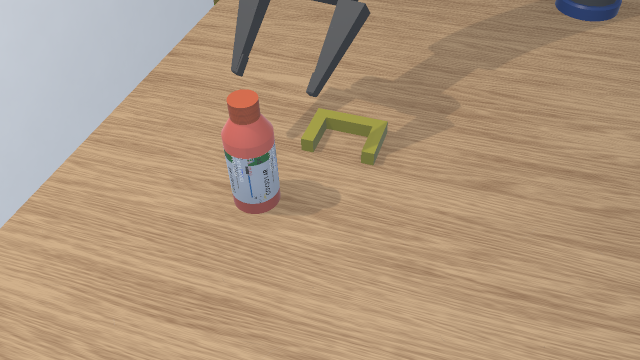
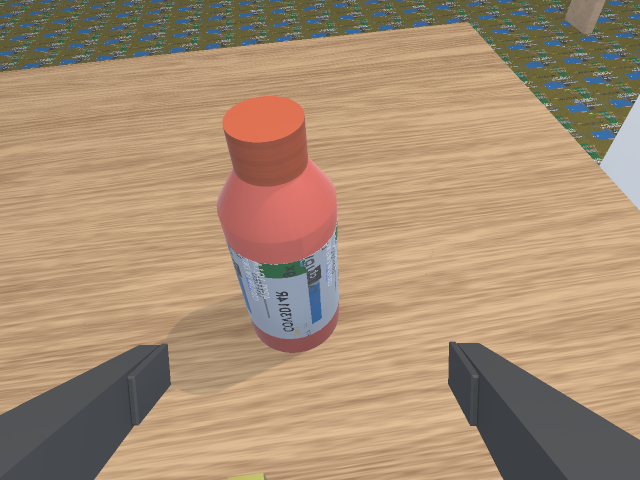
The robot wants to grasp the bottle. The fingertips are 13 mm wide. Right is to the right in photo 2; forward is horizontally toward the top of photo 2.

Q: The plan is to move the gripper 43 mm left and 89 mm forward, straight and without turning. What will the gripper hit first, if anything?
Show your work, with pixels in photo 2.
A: Path of the gripper's tip: (307, 363) to (210, 169)
Height above the table: 89 mm to 89 mm
After 73 mm, a finger hits the bottle at (331, 214).
Answer: The bottle
